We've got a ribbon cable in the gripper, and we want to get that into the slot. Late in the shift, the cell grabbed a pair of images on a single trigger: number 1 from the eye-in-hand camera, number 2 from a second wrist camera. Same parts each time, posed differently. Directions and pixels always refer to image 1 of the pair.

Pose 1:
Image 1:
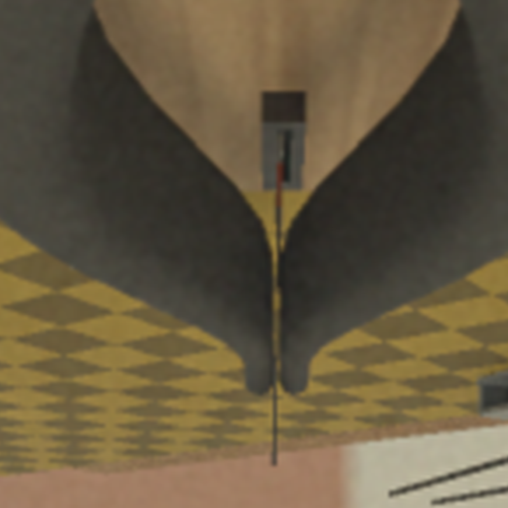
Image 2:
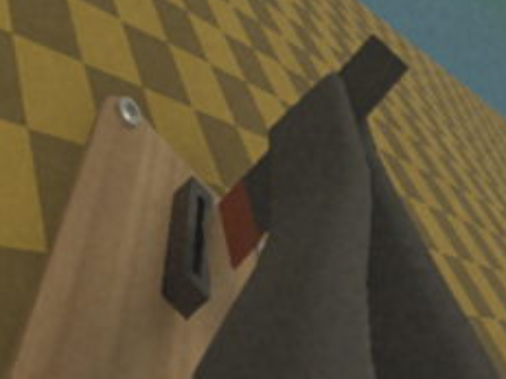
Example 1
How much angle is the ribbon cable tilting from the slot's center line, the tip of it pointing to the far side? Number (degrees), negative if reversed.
-11

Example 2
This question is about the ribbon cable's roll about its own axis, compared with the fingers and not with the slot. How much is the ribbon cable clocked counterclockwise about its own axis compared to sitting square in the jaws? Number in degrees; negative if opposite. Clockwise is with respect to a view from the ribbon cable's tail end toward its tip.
0

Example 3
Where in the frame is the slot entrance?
[282, 158]

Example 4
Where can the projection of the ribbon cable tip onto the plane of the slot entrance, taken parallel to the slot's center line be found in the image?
[280, 139]

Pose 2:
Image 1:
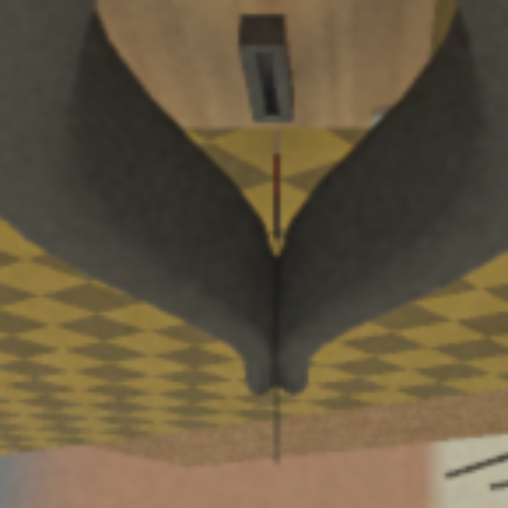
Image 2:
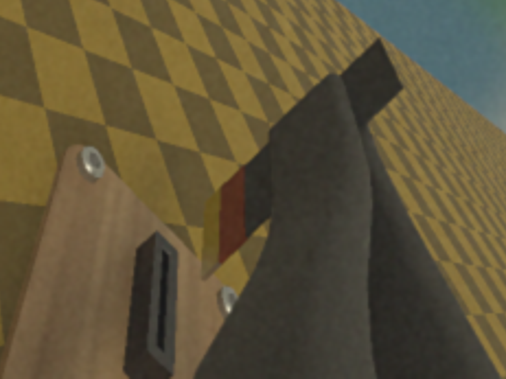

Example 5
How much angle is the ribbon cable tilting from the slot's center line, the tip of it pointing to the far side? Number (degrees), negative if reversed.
0

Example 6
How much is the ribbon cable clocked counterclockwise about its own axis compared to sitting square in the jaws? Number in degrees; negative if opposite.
0

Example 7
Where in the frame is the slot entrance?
[267, 86]

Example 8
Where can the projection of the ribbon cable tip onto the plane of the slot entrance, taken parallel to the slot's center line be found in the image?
[279, 93]

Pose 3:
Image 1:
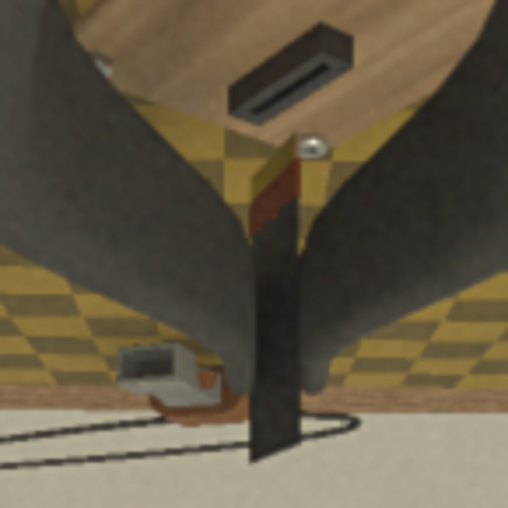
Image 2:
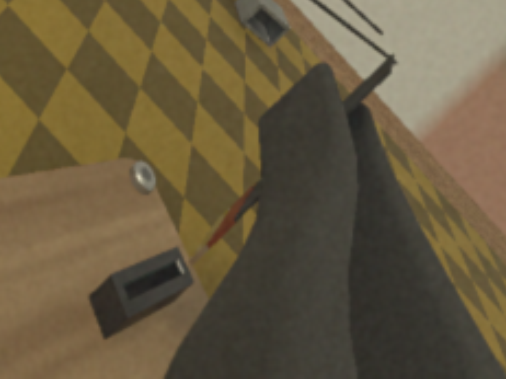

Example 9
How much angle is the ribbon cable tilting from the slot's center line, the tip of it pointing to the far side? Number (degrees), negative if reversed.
0

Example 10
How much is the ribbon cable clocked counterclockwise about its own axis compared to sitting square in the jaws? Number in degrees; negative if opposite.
-23

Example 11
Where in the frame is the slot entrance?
[288, 92]

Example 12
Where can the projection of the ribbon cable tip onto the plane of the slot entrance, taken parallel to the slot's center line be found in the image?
[274, 97]
